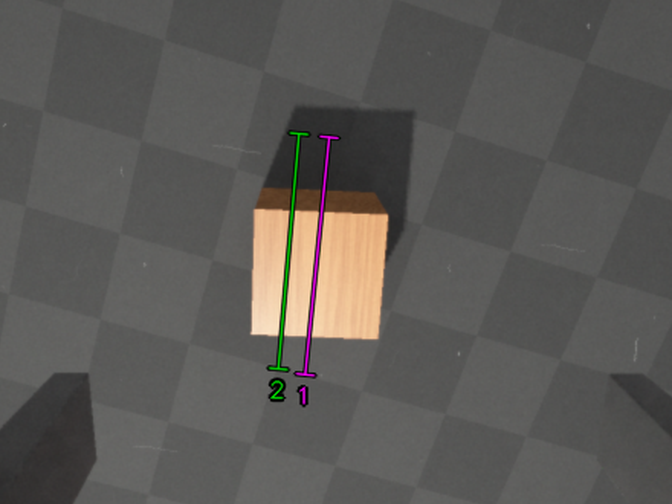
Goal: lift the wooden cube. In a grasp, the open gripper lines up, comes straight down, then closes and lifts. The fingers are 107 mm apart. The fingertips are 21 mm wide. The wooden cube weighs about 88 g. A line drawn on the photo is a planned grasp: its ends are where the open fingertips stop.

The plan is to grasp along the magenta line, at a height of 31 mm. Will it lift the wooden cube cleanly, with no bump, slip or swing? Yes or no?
Yes
